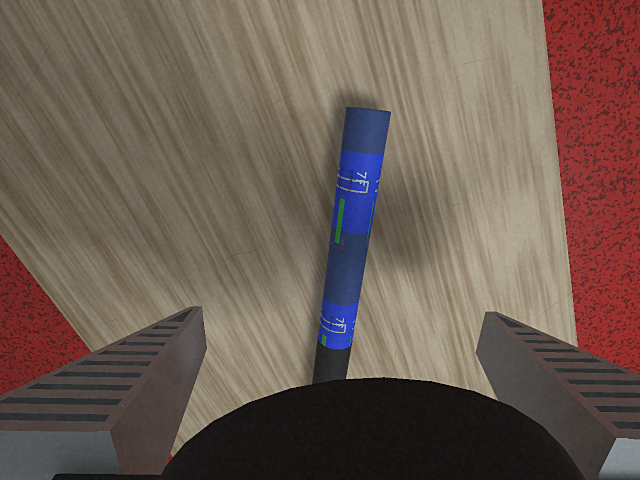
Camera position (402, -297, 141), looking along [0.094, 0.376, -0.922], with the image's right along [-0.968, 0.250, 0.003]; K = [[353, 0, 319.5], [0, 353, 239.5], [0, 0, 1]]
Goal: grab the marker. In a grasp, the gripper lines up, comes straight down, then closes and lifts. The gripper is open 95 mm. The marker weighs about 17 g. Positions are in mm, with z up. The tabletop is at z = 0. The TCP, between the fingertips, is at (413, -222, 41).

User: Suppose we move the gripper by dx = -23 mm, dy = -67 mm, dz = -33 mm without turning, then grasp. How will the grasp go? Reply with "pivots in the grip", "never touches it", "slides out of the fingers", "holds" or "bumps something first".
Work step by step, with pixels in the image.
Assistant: Open fingertips: (223, 103) and (491, 109)
Their height above the table: 8 mm
Way in: clear.
The fingers overlap it by 8 mm from their tips.
Width at the pads: 15 mm
Once gripped, the pads press on it about 5° from head-on.
Weight: about 17 g
Center of mass: (343, 282), 68 mm horizontally from the middle of where it's gripped
The pads can hold that.
Answer: holds

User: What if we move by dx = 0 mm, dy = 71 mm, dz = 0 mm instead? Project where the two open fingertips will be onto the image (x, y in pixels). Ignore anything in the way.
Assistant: (267, 463) and (493, 466)

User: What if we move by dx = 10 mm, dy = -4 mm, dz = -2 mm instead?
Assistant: (175, 321) and (449, 326)

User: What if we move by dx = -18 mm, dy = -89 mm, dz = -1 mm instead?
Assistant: (137, 19) and (523, 29)
